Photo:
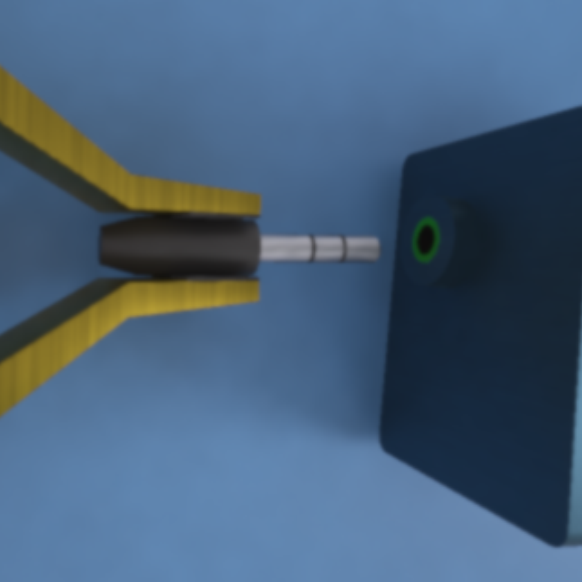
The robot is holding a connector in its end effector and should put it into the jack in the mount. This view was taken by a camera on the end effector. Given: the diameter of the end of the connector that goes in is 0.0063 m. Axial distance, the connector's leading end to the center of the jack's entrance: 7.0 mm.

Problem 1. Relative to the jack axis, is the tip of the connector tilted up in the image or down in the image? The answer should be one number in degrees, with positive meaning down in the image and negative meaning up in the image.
-6
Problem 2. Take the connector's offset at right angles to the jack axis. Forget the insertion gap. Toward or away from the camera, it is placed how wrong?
Too far away from the camera
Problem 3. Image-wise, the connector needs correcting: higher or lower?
Higher
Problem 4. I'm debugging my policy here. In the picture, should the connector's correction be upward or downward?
Upward
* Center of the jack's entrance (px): (425, 239)
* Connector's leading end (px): (375, 249)
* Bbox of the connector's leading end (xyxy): [371, 239, 380, 259]
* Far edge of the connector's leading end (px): (371, 248)
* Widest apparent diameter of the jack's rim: 31 px
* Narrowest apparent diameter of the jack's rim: 18 px
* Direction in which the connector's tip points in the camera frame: [0.94, 0.02, 0.33]
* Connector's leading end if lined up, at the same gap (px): (398, 236)
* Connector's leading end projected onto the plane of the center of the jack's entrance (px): (402, 252)
